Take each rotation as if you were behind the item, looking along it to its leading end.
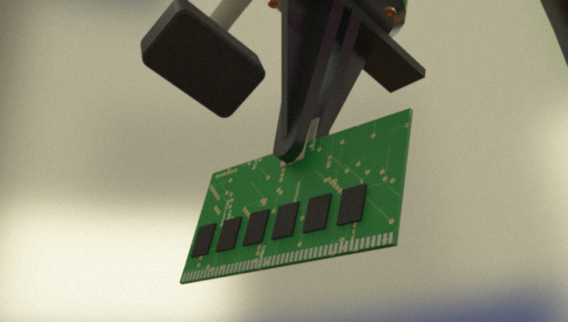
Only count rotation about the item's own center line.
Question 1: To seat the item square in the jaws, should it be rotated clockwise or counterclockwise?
Clockwise
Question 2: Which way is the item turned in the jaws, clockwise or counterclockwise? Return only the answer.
Counterclockwise
